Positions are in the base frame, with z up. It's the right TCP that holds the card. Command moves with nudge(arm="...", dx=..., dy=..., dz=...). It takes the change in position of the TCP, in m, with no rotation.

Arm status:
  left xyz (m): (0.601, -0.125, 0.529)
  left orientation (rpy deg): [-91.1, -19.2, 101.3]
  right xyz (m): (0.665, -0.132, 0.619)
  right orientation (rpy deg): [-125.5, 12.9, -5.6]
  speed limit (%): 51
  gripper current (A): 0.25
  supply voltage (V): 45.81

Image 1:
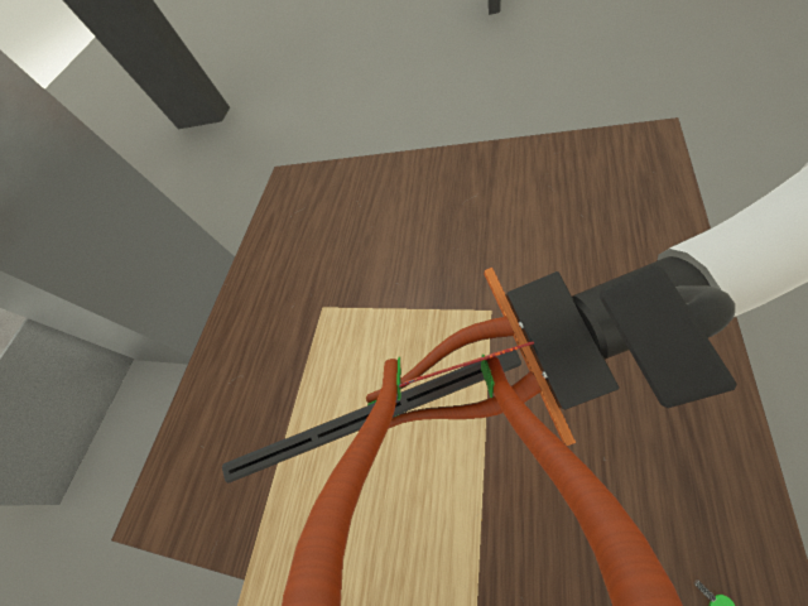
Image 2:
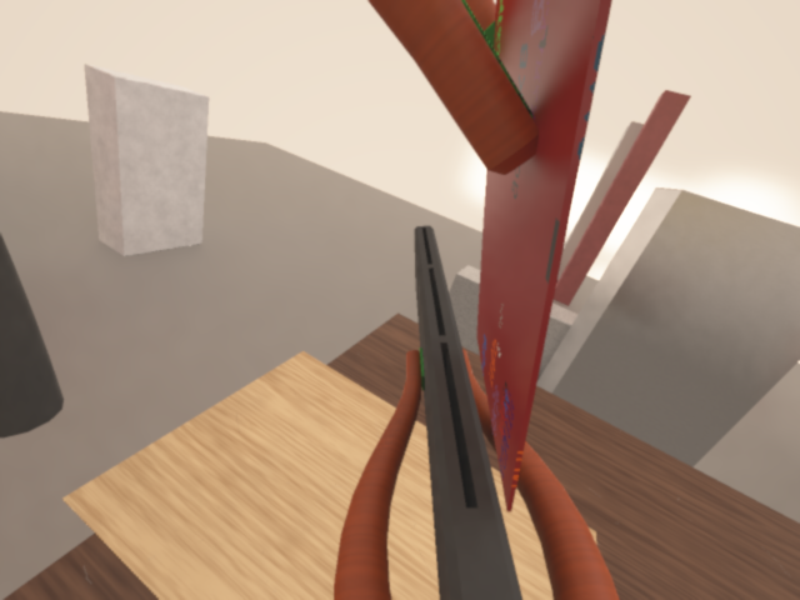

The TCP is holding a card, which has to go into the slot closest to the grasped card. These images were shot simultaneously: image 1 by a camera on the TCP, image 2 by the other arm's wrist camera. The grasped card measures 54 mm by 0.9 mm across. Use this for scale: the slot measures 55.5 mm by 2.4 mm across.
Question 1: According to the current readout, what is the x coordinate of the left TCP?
0.601 m
